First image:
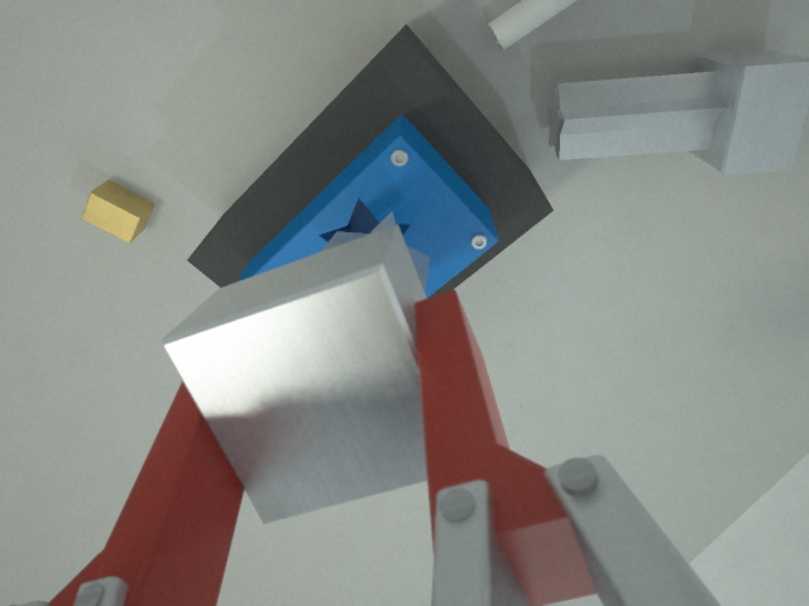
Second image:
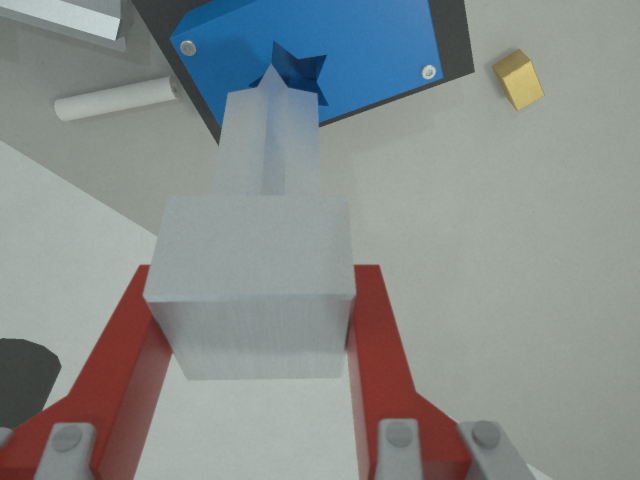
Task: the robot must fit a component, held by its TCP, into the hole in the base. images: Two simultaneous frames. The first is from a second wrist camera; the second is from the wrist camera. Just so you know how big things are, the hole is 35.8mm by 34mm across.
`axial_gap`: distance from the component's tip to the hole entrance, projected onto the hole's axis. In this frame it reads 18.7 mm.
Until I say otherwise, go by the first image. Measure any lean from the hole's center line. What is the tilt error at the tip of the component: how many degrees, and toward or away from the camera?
8.2° away from the camera
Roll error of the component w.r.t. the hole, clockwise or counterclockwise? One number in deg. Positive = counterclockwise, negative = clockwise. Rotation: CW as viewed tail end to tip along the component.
-21.9
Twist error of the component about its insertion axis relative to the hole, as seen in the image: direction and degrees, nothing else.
clockwise 21.9°
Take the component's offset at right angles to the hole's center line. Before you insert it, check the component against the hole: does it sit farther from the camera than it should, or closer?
Closer
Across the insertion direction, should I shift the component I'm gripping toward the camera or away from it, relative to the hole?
I should shift it away from the camera.
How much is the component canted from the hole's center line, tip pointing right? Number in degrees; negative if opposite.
5.1
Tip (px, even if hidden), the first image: (380, 258)
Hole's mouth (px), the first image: (366, 243)
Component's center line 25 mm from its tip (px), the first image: (370, 280)
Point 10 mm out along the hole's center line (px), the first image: (364, 254)
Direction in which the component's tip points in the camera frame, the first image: [0.08, -0.36, 0.93]
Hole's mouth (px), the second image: (292, 83)
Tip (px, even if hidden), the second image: (273, 103)
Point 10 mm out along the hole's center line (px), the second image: (291, 93)
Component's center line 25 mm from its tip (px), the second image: (271, 145)
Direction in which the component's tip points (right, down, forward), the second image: [-0.03, -0.78, 0.62]
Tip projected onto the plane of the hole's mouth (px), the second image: (276, 84)
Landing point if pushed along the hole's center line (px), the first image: (382, 237)
